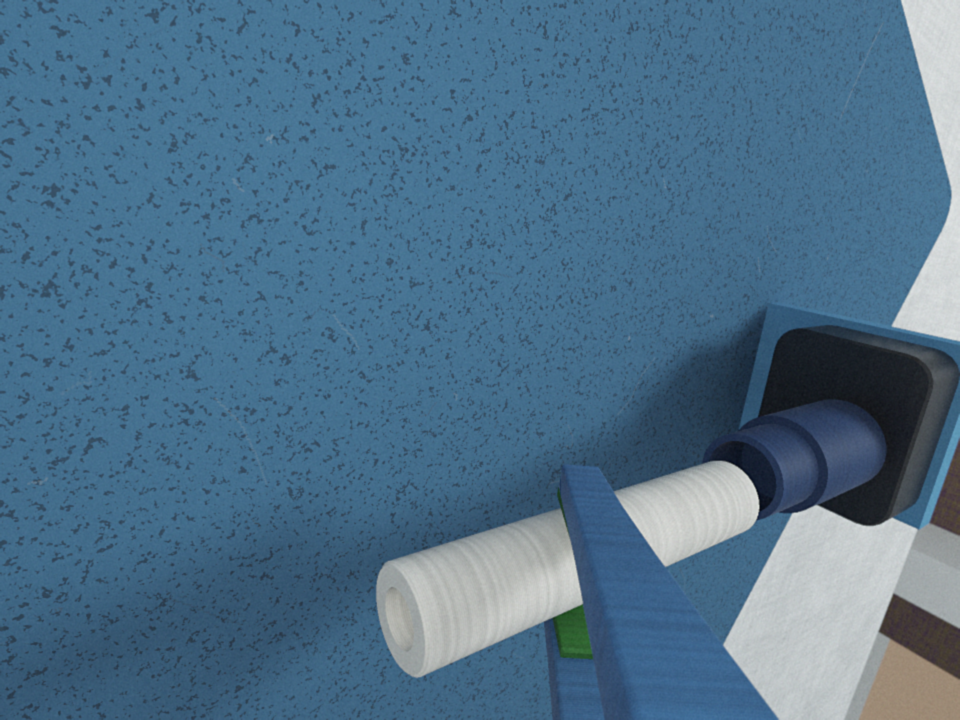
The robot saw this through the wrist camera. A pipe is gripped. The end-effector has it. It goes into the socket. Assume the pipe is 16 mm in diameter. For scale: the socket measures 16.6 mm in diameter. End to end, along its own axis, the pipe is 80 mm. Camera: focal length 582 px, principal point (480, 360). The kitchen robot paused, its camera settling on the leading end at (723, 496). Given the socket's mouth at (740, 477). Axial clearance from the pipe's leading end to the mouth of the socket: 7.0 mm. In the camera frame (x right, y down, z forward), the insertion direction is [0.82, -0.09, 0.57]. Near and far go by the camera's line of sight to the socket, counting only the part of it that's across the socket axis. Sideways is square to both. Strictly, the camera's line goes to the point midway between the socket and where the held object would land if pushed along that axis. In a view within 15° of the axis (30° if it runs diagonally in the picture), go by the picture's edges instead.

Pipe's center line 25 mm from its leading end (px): (650, 524)
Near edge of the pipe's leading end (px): (753, 486)
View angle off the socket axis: 35°
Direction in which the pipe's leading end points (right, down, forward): [0.82, -0.08, 0.57]
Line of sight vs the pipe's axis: 37°
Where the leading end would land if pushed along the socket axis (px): (741, 490)
